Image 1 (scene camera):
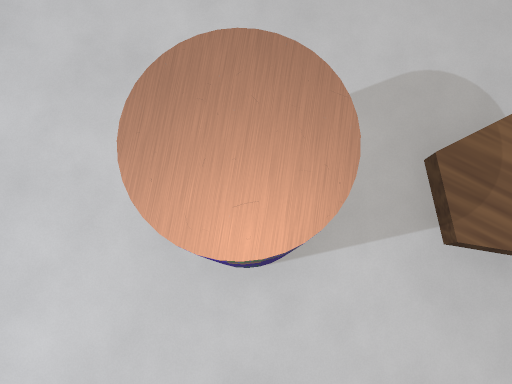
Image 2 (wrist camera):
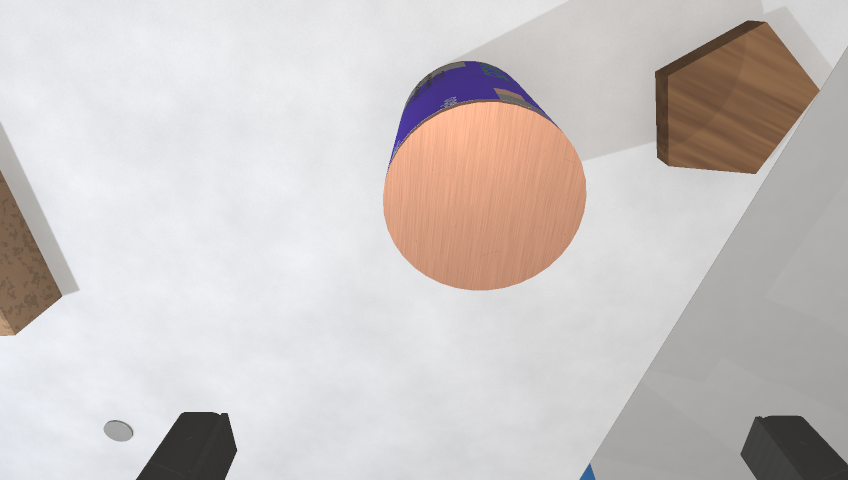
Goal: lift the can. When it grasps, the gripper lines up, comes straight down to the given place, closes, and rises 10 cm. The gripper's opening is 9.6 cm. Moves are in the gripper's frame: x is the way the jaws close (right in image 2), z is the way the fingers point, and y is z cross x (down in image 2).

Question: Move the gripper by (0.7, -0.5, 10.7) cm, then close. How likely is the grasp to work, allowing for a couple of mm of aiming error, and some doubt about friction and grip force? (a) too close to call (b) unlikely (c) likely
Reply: c

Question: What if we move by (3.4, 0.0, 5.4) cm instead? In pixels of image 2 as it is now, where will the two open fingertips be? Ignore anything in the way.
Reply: (419, 282) and (760, 282)

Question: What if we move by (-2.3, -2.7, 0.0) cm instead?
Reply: (65, 313) and (649, 315)

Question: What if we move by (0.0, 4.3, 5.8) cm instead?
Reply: (320, 384) and (609, 385)

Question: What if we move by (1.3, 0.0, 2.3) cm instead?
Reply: (323, 352) and (745, 354)

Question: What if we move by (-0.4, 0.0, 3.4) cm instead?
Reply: (267, 323) and (653, 325)

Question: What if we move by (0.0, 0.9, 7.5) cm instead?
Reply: (320, 270) and (609, 270)
